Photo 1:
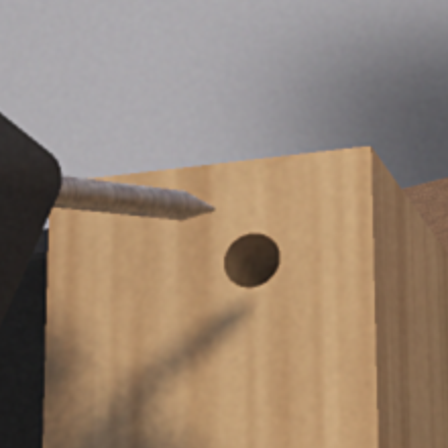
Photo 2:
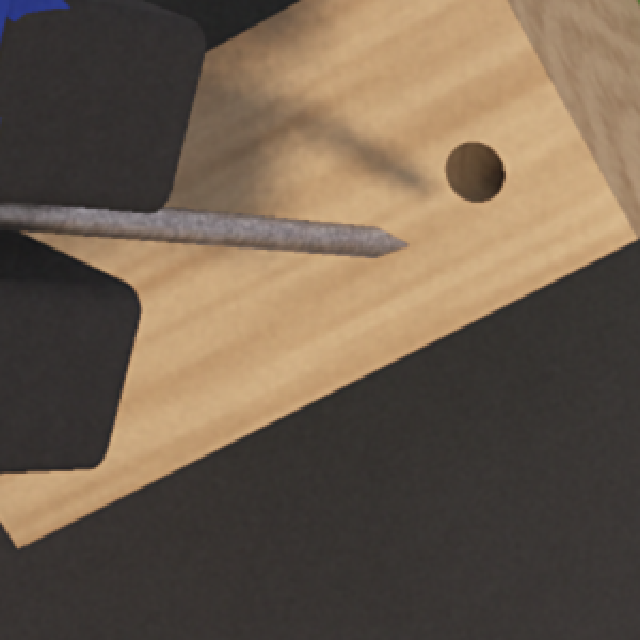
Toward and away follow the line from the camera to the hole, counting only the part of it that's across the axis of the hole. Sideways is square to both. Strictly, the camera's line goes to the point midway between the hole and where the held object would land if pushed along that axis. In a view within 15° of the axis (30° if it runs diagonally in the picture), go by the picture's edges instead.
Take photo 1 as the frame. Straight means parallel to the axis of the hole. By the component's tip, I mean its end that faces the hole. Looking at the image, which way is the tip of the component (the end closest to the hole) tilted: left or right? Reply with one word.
right
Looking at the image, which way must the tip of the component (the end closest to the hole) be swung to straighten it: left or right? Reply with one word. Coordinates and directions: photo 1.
left
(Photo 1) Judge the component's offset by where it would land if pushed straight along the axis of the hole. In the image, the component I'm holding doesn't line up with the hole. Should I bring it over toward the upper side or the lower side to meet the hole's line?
upper
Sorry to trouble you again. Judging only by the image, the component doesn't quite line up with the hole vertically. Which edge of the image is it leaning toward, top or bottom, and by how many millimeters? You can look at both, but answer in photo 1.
Bottom, 1 mm
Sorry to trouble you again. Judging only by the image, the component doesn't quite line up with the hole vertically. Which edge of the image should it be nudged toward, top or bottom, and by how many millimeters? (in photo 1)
Top, 1 mm
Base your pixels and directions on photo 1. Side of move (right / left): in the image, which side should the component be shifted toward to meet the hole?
Left
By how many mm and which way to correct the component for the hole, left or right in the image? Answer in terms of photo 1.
2 mm left
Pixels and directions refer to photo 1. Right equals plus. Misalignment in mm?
2 mm
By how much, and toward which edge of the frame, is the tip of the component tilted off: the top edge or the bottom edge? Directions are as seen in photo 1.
14° toward the top edge
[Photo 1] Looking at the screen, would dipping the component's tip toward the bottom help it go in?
Yes
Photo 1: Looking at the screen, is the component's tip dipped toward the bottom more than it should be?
No
